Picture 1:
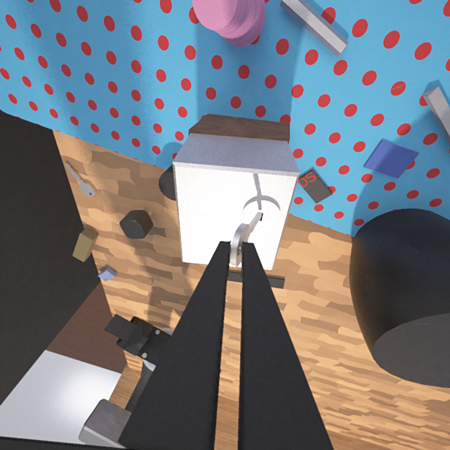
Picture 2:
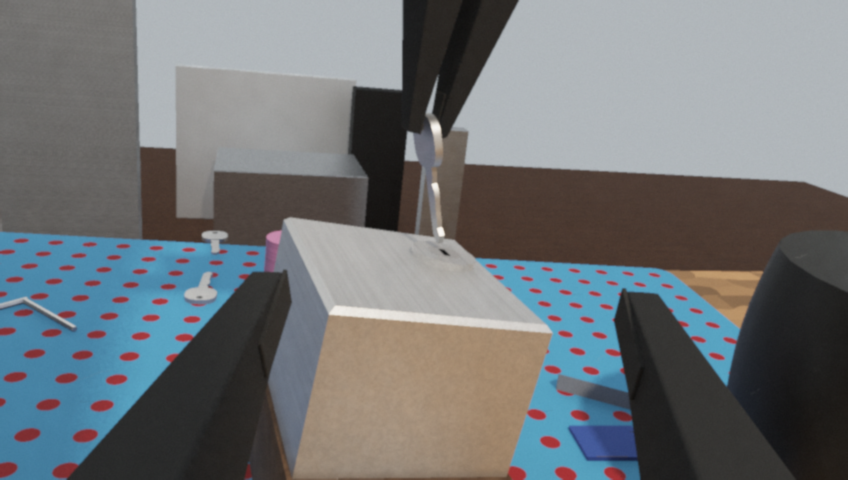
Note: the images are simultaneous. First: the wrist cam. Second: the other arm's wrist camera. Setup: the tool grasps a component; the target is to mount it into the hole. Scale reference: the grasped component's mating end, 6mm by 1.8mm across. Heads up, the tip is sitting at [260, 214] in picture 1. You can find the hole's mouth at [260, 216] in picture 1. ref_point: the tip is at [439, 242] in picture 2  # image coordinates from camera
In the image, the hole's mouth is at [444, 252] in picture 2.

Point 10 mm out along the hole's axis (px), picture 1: [261, 227]
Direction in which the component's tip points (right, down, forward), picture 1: [0.37, -0.42, 0.83]
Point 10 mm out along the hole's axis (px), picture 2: [451, 225]
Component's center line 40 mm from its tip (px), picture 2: [426, 129]
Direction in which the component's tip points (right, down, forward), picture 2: [0.12, 0.97, 0.22]
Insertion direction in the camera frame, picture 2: [-0.24, 0.93, 0.27]
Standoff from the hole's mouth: 2 mm
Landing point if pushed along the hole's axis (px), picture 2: [438, 248]
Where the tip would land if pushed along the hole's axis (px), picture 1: [260, 212]

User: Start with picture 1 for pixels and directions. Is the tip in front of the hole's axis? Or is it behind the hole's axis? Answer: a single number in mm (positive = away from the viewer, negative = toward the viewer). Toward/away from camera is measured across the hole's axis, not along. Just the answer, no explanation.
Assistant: -4

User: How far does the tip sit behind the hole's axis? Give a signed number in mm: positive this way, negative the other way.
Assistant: -4

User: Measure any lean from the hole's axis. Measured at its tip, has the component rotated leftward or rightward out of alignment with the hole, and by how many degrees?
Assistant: Rightward, 16°

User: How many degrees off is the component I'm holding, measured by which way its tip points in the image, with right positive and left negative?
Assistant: 16°

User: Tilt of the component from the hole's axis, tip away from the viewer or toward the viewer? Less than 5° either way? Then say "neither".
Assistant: Away

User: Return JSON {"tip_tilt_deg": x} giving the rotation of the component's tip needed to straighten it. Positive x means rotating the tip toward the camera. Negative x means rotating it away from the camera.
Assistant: {"tip_tilt_deg": 14}
